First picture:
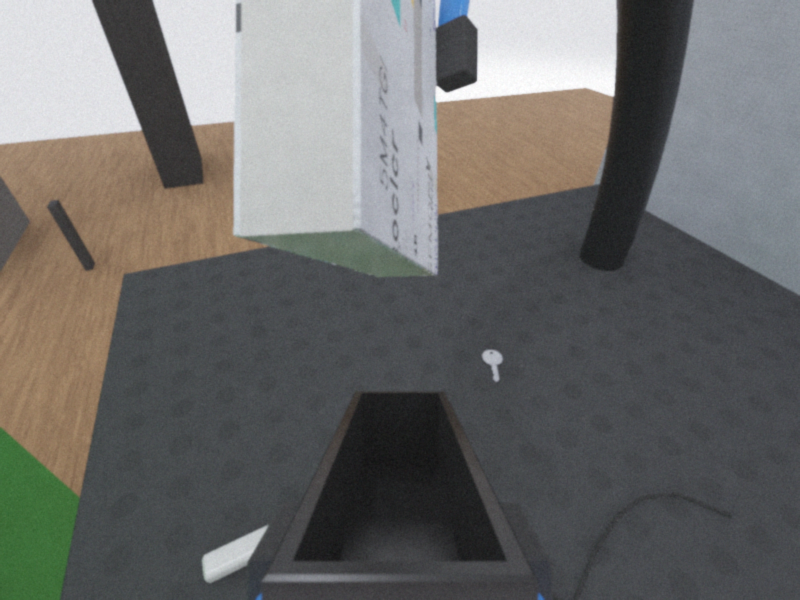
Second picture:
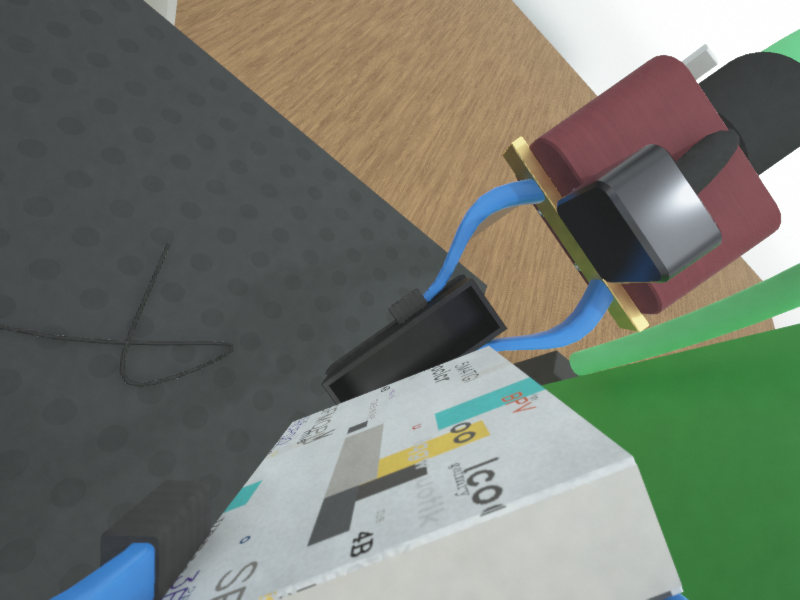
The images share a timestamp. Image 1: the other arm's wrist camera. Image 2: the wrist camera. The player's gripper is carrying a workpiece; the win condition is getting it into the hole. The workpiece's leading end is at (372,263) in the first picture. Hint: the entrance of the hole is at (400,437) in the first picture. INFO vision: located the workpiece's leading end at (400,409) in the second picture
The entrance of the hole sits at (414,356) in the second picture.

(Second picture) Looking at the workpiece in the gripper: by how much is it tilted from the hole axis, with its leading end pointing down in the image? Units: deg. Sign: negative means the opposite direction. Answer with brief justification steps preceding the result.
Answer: Leading end at (400,409)
50 mm back along its center line: (399,485)
If it were straight, that would be at (404,481)
The difference has a component of 4.2 px down in the image
At about 4.6 px/mm, that's 4.2 / 4.6 = 0.9 mm
Its tail end leans asin(0.9 / 50) = 1° that way, so its leading end points up in the image
Answer: -1

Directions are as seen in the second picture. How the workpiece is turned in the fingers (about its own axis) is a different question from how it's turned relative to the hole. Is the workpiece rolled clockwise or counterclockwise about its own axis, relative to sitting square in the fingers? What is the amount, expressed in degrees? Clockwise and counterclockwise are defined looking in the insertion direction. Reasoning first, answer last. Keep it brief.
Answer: Across its leading end, its midline runs from (303,447) to (498,371)
Square in the fingers, that would run from (295,406) to (505,413)
So it's rolled about 23° counterclockwise
Answer: 23 deg counterclockwise

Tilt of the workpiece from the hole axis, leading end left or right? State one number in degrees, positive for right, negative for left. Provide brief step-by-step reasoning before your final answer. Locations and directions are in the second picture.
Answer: Leading end at (400,409)
50 mm back along its center line: (399,485)
If it were straight, that would be at (404,481)
The difference has a component of 4.6 px left
At about 4.68 px/mm, that's 4.6 / 4.68 = 1.0 mm
Its tail end leans asin(1.0 / 50) = 1° that way, so its leading end points right
Answer: 1

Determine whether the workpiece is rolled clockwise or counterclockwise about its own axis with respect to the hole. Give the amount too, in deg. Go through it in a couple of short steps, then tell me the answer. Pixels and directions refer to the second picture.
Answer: Across its leading end, its midline runs from (303,447) to (498,371)
Matched to the hole, that would run from (315,468) to (487,350)
So it's rolled about 14° clockwise
Answer: 14 deg clockwise

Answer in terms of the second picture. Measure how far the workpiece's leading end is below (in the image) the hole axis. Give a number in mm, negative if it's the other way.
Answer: 12.1

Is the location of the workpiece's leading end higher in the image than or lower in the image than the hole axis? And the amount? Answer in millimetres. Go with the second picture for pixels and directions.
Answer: 12.1 mm lower
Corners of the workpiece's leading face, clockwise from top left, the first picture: (233,236), (360,229), (437,275), (377,277)
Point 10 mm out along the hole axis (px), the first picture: (400,385)
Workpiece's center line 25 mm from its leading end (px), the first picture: (372,152)
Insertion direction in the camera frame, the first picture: [0.00, 1.00, 0.00]
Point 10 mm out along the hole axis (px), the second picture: (415,360)
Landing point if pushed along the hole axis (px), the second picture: (399,384)
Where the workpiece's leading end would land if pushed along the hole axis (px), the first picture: (372,418)

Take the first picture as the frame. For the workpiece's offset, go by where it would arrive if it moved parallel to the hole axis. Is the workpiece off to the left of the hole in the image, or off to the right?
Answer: It's off to the left.

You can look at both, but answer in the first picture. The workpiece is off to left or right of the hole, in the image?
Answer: Left

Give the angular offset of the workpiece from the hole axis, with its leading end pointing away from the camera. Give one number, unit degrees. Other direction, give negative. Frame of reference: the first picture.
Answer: -2
